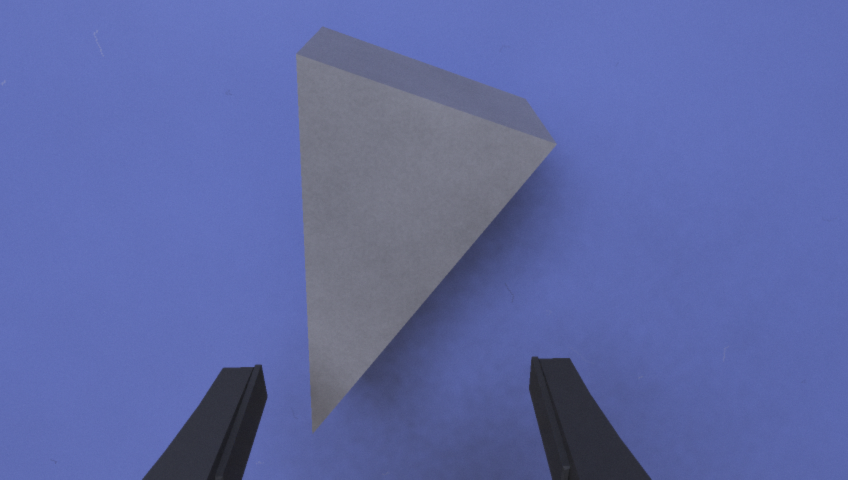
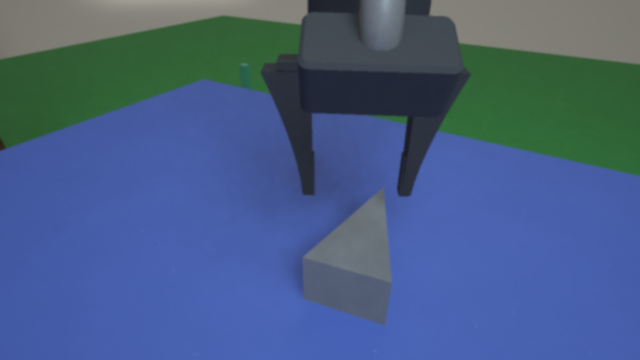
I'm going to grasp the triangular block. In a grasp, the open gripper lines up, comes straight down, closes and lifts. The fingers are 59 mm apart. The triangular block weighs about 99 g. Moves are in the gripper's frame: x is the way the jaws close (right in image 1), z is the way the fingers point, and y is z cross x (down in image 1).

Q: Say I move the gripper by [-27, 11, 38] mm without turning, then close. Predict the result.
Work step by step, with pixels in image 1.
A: Open fingertips: [205, 323] and [409, 318]
Their height above the table: 20 mm
Way in: clear.
The fingers overlap it by 20 mm from their tips.
Width at the pads: 21 mm
Once gripped, the pads press on it about 15° from head-on.
Weight: about 99 g
Center of mass: [386, 201], 39 mm horizontally from the middle of where it's gripped
The pads can hold that.
Answer: It's held firmly, and lifts cleanly.
